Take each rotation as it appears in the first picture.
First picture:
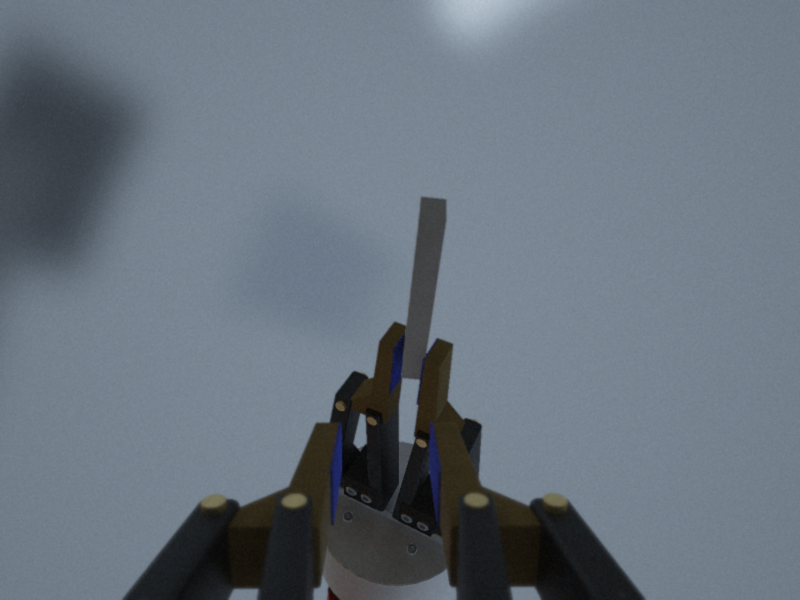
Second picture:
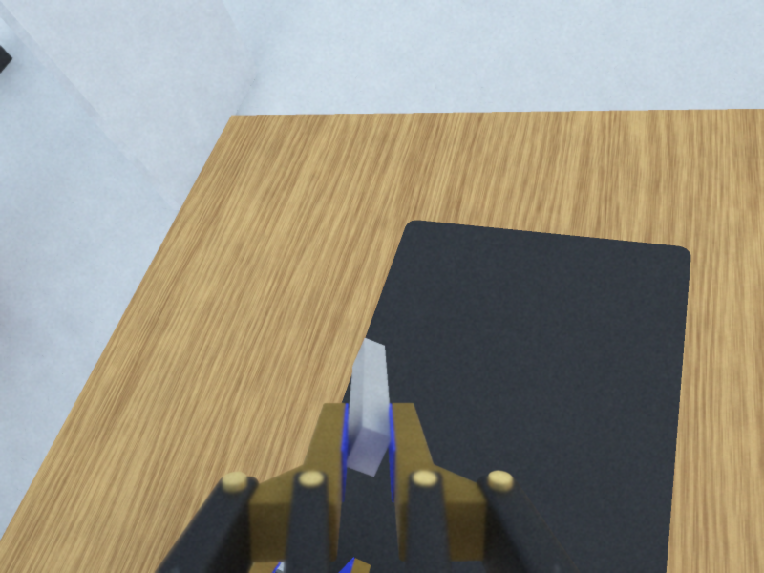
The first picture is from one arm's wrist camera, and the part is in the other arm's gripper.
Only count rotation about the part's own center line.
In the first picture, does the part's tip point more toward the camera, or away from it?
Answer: toward
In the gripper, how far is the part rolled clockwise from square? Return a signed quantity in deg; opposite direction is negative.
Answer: -22
